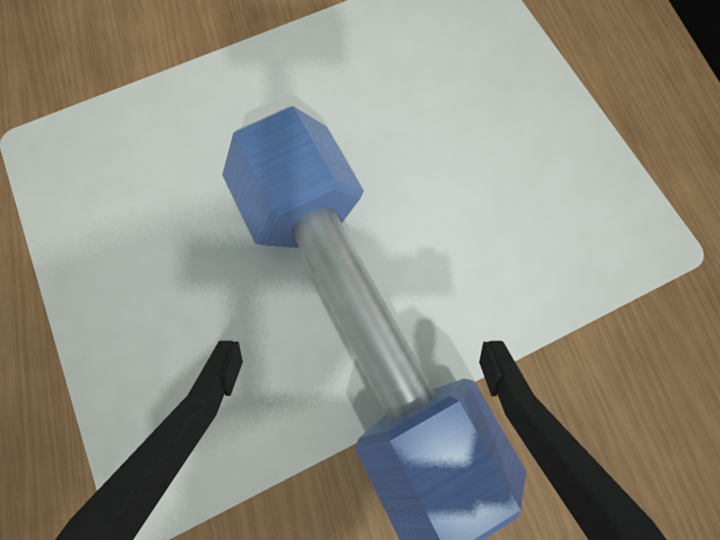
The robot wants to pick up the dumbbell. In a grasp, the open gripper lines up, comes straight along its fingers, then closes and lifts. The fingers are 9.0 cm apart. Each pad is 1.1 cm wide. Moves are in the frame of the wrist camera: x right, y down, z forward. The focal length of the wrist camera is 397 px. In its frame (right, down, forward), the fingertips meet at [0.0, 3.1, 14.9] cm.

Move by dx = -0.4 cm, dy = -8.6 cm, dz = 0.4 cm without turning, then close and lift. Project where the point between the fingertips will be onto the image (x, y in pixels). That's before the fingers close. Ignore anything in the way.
[350, 126]

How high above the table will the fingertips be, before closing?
7.9 cm

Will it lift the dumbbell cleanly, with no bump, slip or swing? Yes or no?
No
